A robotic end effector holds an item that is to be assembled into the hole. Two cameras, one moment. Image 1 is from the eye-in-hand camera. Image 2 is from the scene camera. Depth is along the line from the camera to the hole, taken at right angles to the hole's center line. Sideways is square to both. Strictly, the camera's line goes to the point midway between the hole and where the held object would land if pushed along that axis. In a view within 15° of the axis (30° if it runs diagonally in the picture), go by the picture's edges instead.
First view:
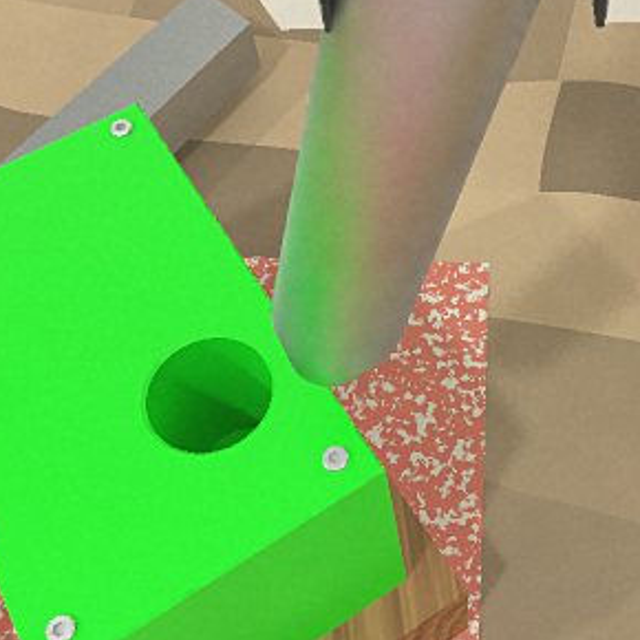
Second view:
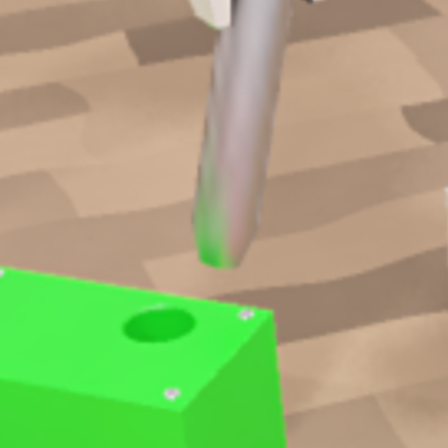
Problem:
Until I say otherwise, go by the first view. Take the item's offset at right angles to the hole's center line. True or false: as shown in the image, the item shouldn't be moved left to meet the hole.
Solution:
False

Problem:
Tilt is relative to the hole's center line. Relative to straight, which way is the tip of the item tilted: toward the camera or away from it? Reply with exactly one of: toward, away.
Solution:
away

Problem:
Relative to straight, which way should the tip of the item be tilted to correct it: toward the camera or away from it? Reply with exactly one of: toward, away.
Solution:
toward

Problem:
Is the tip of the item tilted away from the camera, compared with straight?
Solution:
Yes

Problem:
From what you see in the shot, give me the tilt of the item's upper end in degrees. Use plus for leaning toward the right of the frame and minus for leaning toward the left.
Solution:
12.9°

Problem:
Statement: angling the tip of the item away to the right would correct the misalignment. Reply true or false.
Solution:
true
